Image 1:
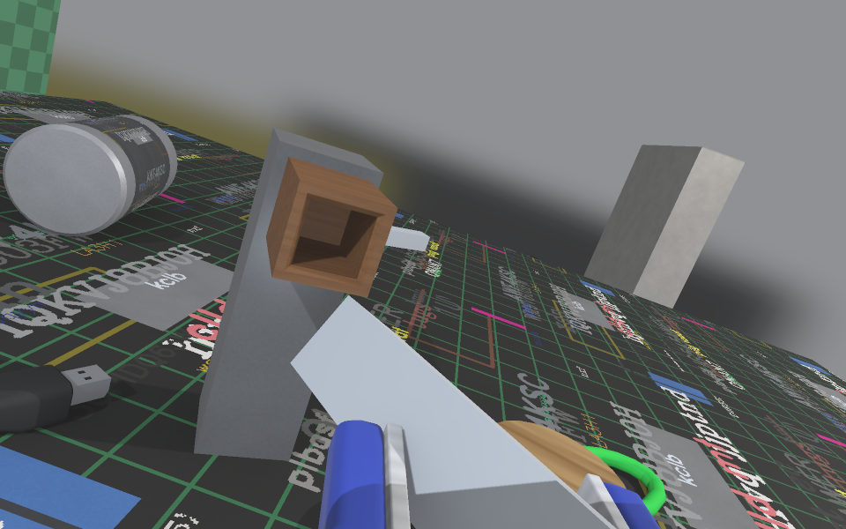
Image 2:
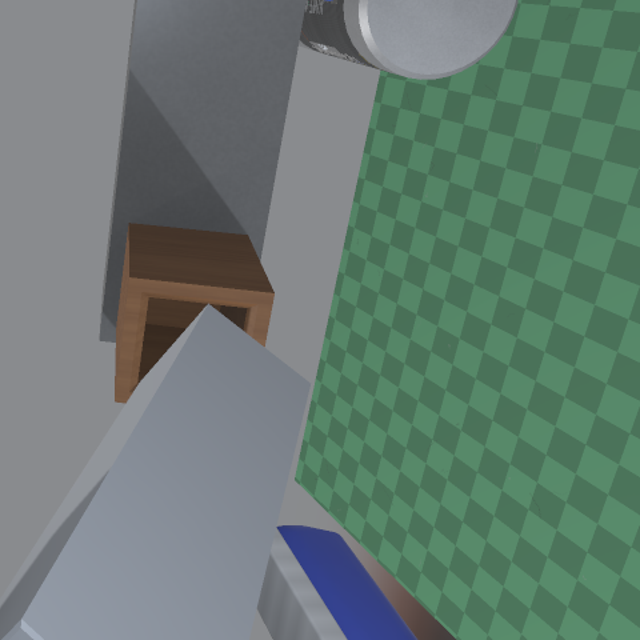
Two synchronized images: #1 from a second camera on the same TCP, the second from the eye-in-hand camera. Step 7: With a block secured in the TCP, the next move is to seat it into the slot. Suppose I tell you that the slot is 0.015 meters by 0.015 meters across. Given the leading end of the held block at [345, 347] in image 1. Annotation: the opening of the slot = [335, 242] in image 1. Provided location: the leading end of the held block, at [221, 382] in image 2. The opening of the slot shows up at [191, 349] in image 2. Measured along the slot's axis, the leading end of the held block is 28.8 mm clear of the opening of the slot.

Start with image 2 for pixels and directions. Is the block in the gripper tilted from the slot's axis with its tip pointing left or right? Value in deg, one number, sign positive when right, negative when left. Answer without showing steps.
17
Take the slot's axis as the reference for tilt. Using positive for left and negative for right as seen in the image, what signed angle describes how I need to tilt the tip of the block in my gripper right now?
17°
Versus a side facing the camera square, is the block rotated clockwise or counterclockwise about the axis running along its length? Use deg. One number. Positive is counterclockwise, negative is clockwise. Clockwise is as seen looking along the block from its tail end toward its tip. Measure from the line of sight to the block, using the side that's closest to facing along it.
-16
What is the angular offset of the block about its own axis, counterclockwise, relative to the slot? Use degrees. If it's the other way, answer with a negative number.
-28
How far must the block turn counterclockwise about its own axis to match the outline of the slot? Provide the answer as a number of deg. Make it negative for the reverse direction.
28
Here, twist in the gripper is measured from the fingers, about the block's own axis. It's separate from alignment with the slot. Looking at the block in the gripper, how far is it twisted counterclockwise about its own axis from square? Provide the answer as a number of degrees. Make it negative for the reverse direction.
-28
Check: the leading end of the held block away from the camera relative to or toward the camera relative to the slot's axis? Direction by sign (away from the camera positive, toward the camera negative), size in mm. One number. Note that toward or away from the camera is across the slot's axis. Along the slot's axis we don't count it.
-9
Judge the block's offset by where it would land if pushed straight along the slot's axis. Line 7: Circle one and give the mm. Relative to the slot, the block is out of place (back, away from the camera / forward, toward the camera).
Forward, toward the camera, 9 mm
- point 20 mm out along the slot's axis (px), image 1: [353, 276]
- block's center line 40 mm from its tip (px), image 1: [502, 511]
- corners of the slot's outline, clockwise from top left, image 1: [311, 200], [378, 218], [357, 281], [291, 266]
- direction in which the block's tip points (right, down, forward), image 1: [-0.56, -0.37, 0.74]
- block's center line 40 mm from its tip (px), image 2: [117, 611]
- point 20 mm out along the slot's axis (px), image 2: [203, 415]
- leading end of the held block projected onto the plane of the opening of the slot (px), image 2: [200, 291]
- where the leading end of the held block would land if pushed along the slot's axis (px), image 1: [322, 283]
